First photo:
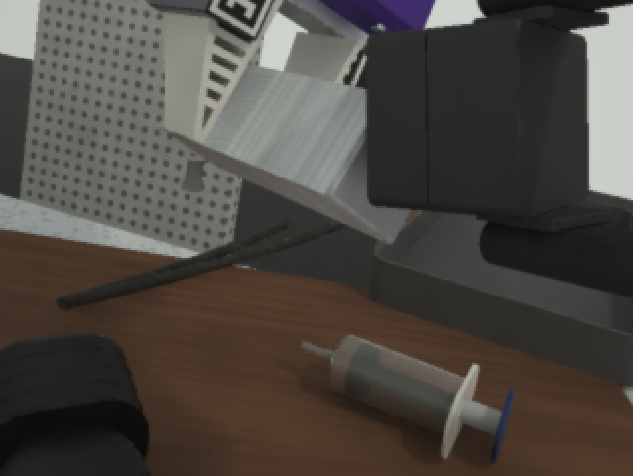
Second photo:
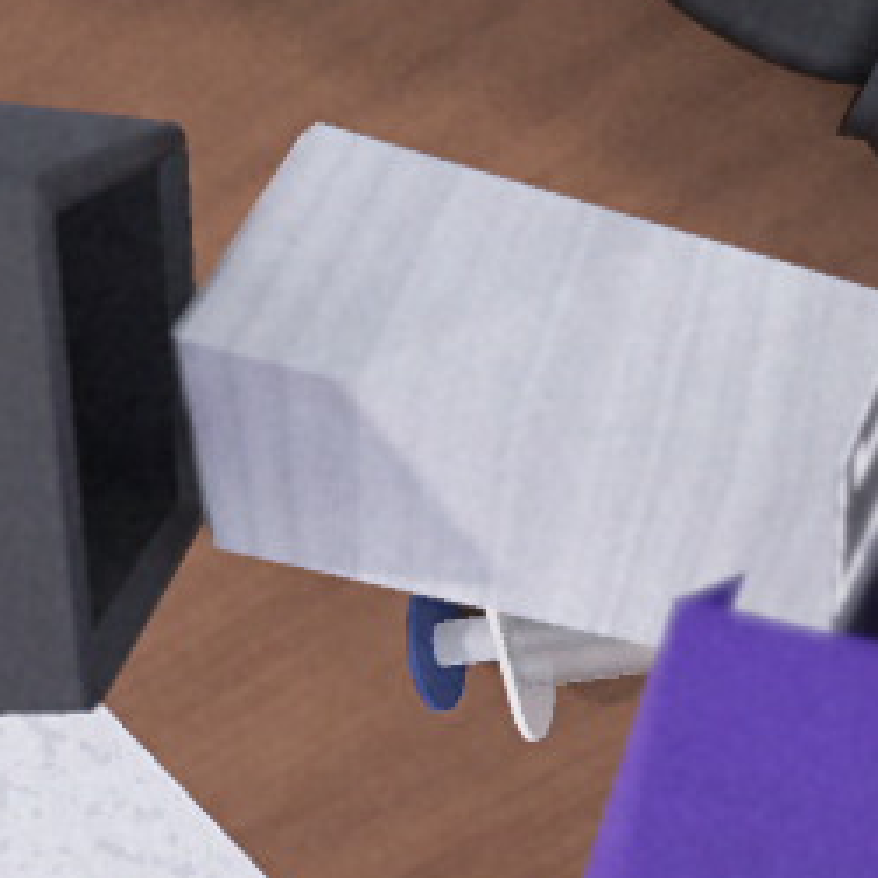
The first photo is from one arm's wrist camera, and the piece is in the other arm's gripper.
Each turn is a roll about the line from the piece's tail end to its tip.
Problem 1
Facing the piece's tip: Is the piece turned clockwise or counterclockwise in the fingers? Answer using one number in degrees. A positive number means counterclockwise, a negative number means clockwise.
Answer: -11

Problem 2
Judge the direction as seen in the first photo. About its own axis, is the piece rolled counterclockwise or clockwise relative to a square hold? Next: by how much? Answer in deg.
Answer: Clockwise, 11°

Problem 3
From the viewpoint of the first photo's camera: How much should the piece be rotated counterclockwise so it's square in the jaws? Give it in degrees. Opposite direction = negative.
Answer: 11

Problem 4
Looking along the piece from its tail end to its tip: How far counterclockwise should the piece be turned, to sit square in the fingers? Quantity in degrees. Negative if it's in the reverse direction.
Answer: -11
